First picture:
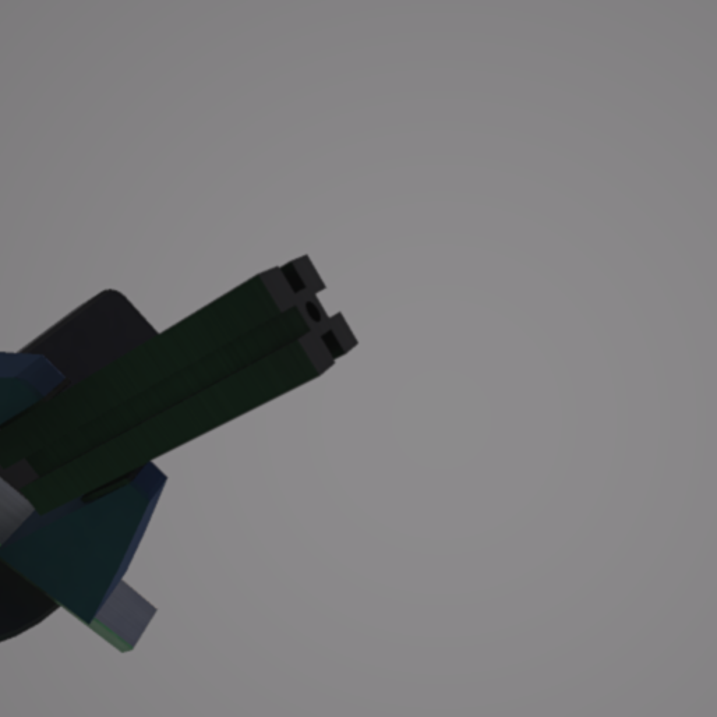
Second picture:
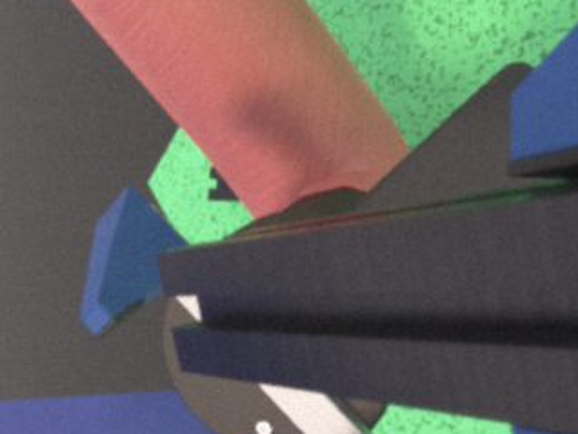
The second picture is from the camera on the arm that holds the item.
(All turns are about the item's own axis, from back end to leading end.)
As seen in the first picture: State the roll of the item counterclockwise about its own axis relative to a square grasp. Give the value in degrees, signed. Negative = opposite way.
-13

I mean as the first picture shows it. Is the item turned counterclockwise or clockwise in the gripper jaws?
Clockwise

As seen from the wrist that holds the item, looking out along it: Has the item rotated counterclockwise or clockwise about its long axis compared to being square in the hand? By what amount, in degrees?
Counterclockwise, 13 degrees

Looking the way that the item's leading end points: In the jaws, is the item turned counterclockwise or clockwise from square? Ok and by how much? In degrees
Counterclockwise, 13 degrees
